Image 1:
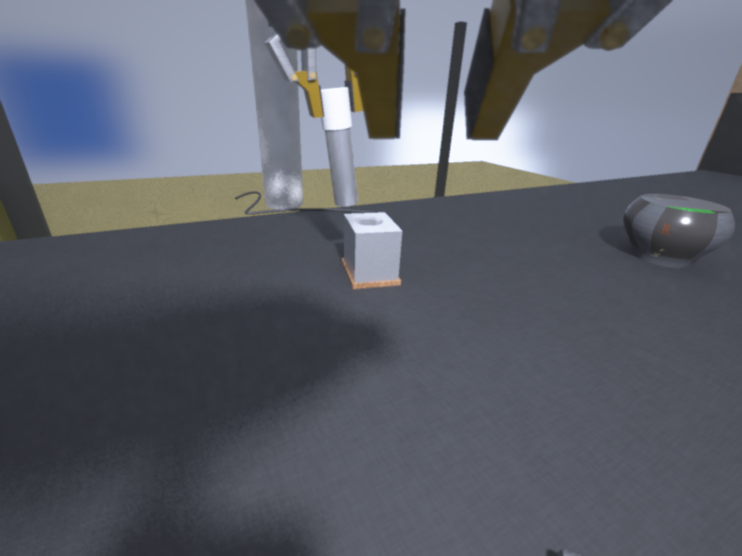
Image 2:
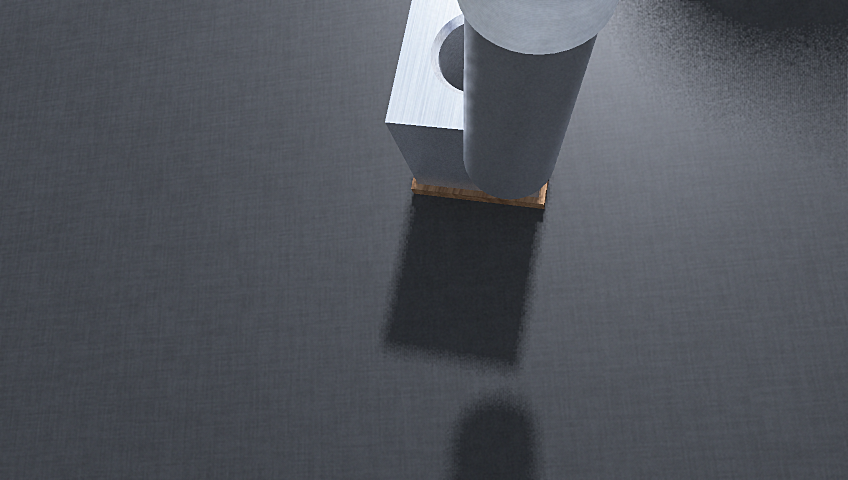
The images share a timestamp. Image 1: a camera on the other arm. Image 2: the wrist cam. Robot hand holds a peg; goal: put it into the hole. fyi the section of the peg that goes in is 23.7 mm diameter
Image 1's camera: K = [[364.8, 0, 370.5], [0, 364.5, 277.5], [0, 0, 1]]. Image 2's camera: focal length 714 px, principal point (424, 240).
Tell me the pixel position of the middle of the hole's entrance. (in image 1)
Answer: (368, 221)

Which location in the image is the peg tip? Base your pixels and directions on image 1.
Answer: (346, 202)

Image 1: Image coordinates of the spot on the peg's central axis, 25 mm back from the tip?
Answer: (343, 177)

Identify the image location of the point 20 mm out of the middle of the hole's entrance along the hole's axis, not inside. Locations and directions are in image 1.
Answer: (369, 200)

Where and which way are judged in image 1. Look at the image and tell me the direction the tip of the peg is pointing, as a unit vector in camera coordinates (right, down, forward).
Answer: [0.08, 0.86, 0.50]

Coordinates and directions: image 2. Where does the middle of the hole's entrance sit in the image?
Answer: (478, 52)

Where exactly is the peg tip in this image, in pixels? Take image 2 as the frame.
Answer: (509, 156)

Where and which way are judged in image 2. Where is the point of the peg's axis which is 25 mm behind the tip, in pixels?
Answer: (516, 111)

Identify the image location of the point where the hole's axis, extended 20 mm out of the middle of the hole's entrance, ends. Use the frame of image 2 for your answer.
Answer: (469, 10)

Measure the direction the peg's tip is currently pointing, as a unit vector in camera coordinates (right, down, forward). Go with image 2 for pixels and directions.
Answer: [0.05, 0.29, 0.96]

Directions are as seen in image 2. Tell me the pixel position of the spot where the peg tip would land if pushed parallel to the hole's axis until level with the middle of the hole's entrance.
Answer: (511, 169)

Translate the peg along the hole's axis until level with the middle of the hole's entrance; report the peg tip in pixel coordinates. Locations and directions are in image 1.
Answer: (346, 211)

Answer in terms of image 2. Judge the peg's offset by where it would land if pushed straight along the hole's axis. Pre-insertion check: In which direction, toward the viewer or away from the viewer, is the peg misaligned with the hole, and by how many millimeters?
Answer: Toward the viewer, 37 mm

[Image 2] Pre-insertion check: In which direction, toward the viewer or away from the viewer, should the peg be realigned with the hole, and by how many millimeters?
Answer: Away from the viewer, 37 mm

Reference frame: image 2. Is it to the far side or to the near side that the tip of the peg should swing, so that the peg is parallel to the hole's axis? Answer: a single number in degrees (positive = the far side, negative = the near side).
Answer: -1

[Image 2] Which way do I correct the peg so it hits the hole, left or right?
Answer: left

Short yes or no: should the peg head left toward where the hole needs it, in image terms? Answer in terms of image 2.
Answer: Yes

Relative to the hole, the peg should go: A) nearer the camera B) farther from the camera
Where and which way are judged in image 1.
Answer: A

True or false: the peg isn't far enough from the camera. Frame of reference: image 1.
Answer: False
